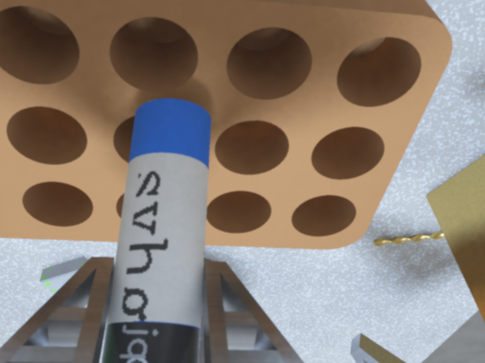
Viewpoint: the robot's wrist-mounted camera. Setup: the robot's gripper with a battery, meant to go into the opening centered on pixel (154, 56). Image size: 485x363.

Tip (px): (173, 117)
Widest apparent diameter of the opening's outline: 89 px
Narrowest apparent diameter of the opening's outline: 74 px
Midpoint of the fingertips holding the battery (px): (159, 269)
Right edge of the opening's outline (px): (197, 61)
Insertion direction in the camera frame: [-0.04, -0.65, 0.76]
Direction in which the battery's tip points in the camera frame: [0.03, -0.88, 0.47]
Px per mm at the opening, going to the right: 4.4
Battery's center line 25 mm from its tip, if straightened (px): (169, 194)
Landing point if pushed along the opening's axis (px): (174, 106)
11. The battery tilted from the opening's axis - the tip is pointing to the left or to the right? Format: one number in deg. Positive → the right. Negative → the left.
1
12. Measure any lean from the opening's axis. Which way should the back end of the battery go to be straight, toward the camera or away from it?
Toward the camera, by 21°.
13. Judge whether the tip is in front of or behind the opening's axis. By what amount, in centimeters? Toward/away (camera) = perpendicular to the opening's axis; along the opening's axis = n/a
Behind, 1.4 cm
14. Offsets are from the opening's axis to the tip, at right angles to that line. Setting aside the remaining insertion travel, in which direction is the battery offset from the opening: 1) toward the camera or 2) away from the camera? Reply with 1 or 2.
2
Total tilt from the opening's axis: 21°
